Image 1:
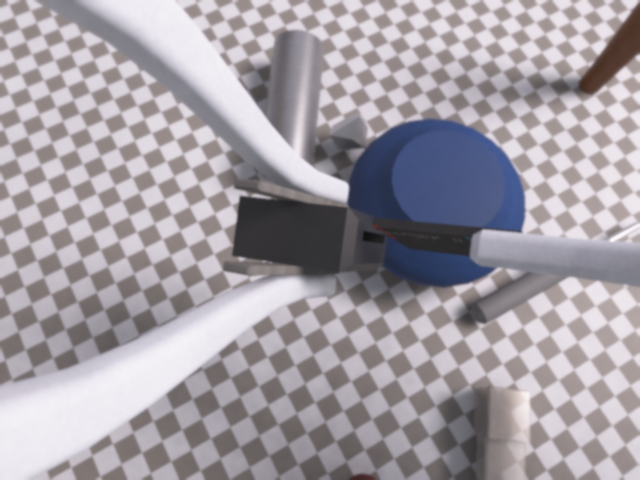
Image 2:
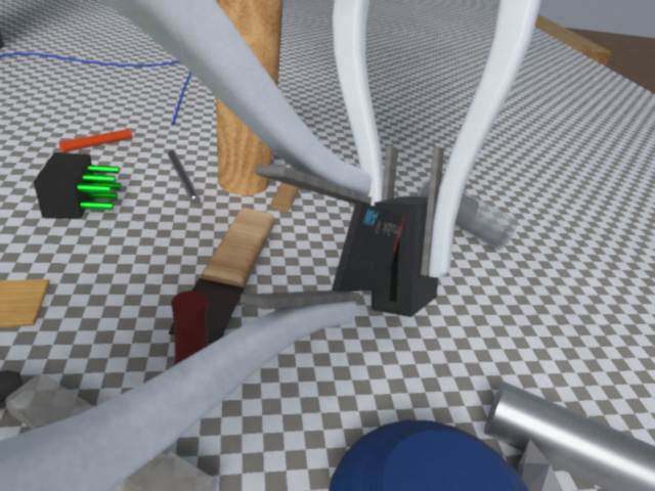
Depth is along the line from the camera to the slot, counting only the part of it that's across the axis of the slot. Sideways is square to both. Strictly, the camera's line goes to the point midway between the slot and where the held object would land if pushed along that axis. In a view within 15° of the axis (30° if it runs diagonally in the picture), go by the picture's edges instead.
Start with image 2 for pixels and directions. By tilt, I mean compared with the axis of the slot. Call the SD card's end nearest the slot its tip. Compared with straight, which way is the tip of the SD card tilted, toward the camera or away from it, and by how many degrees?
Away from the camera, 7°
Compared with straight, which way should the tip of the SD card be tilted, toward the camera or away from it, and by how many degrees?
Toward the camera, 7°
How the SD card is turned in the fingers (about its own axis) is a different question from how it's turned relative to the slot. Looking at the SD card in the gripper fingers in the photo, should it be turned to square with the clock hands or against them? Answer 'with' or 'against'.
against
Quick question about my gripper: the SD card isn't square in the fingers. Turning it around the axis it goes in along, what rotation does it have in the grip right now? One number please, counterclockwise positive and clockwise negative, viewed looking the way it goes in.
-9°
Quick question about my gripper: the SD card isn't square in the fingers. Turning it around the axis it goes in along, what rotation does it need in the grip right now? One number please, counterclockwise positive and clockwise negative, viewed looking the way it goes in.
9°
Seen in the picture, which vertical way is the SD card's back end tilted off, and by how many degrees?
Up, 11°
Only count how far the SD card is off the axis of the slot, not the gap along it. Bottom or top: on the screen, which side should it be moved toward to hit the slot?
bottom
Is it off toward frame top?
Yes
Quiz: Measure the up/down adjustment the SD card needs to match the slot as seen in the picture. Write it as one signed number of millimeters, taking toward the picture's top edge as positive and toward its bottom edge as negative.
-4 mm
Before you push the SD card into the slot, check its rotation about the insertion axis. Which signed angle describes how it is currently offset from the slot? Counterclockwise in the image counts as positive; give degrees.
-9°
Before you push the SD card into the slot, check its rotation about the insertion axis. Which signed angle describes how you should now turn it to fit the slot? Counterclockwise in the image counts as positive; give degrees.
+9°
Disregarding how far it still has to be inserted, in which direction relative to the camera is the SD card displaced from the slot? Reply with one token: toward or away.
toward
